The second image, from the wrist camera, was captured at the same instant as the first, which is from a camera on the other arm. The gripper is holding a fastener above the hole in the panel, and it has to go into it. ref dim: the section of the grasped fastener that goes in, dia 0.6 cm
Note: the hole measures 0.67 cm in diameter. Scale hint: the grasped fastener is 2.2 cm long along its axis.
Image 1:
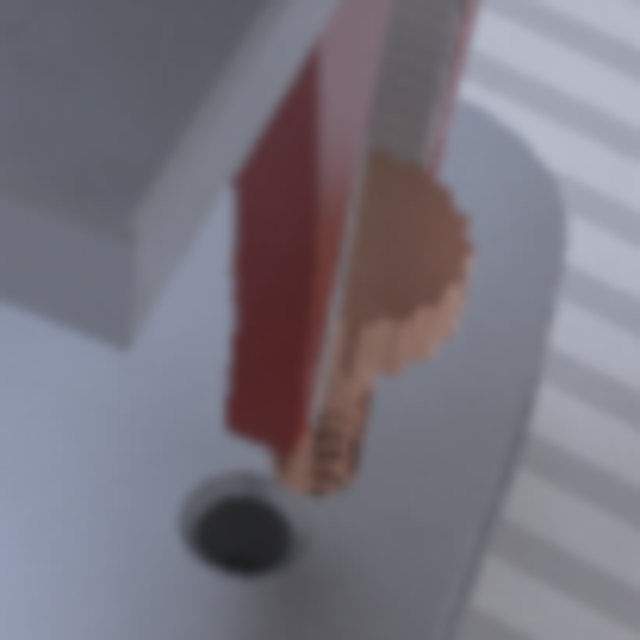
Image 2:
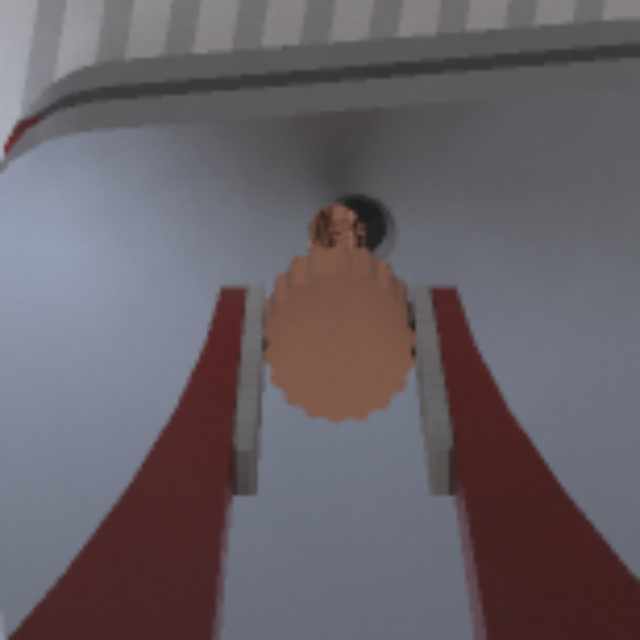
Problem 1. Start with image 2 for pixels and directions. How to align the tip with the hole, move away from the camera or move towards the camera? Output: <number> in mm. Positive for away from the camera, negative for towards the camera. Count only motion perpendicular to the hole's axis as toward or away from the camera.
3.4
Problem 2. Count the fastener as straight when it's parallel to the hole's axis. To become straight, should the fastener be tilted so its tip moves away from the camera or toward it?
It should be tilted so its tip moves toward the camera.
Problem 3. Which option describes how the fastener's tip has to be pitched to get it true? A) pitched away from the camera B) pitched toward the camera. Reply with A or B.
B
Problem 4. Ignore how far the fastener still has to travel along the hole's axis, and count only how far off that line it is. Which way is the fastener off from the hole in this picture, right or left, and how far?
Left, 2.3 mm
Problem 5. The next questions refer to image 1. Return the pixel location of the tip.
[313, 463]
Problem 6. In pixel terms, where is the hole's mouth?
[245, 524]
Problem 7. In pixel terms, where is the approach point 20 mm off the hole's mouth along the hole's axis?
[267, 325]
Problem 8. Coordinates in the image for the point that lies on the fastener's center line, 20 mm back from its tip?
[350, 259]
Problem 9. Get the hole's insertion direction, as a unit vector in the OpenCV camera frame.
[-0.03, 0.65, 0.76]
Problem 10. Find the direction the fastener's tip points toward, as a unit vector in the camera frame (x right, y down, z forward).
[-0.05, 0.64, 0.77]
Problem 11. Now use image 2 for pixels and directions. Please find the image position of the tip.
[336, 229]
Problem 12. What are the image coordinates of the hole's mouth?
[357, 232]
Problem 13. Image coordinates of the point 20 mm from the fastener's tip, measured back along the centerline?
[339, 332]
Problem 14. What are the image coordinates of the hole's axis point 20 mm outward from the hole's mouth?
[361, 338]
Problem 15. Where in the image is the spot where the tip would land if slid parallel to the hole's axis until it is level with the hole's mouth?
[335, 203]
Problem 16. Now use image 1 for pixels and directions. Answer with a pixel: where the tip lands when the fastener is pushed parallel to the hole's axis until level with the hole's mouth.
[306, 516]
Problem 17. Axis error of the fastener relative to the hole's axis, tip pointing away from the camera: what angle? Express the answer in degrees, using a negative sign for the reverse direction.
1
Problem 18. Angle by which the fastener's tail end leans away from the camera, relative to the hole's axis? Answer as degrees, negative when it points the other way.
-1
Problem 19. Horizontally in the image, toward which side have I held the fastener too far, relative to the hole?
The right.
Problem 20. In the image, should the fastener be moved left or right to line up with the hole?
Left
